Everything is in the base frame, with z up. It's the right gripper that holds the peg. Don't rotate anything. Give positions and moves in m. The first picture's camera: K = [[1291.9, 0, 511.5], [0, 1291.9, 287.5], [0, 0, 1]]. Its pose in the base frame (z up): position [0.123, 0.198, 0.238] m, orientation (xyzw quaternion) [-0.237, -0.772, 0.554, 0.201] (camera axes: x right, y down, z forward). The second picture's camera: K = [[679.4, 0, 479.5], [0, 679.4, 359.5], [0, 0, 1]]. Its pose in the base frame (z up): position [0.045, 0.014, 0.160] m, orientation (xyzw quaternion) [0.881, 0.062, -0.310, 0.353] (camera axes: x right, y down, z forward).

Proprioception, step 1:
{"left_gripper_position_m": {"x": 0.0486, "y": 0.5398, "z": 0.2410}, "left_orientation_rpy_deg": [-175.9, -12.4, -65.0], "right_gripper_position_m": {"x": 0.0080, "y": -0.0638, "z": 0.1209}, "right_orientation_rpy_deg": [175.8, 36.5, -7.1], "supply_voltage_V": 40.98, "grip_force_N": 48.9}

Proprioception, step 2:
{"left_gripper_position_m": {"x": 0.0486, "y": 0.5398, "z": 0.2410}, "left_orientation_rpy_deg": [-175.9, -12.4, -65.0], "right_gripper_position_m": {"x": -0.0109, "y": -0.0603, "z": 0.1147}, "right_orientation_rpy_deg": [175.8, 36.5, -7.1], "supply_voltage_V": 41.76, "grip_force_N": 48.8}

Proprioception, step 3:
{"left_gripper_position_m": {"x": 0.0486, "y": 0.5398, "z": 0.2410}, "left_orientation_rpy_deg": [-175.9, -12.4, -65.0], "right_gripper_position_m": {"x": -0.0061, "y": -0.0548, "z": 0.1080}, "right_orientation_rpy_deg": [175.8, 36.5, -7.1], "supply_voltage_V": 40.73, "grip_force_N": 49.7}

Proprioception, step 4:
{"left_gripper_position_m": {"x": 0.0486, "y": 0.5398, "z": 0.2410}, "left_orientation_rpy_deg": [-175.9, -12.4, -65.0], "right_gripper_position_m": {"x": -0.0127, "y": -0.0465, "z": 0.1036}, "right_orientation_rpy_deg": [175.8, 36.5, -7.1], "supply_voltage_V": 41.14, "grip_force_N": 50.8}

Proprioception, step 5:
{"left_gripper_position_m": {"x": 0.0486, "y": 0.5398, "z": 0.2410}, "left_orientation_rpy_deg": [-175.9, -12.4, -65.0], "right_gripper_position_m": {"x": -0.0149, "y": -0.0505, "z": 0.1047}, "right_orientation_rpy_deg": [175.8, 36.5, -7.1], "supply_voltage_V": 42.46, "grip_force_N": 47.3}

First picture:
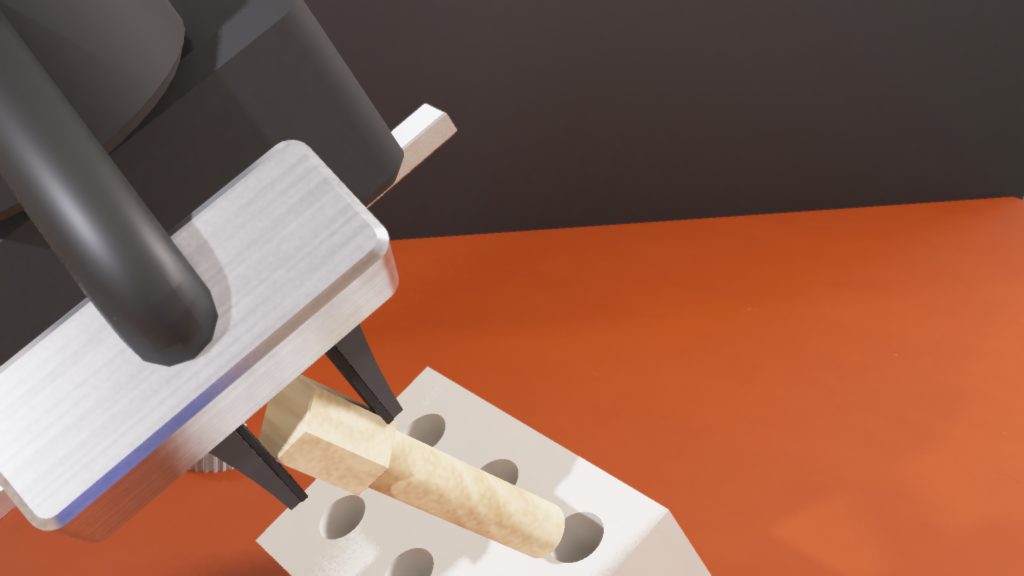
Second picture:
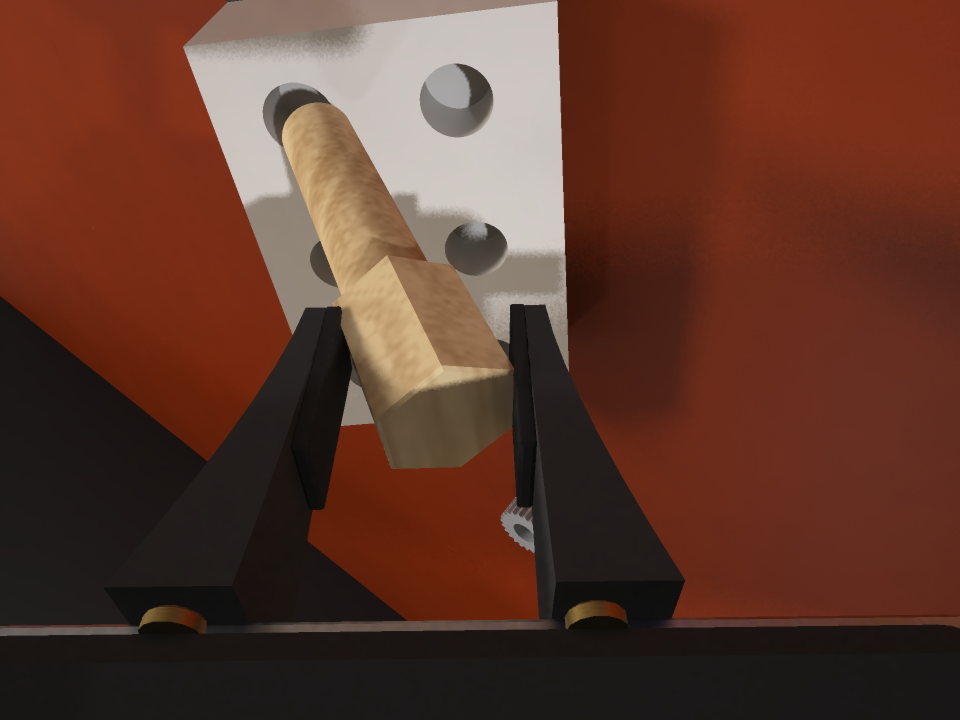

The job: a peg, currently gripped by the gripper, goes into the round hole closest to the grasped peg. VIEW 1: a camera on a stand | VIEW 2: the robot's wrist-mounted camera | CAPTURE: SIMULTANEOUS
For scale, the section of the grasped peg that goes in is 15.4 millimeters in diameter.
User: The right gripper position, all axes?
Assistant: {"x": -0.0149, "y": -0.0505, "z": 0.1047}

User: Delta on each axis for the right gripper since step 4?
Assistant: {"x": -0.0022, "y": -0.0040, "z": 0.0011}
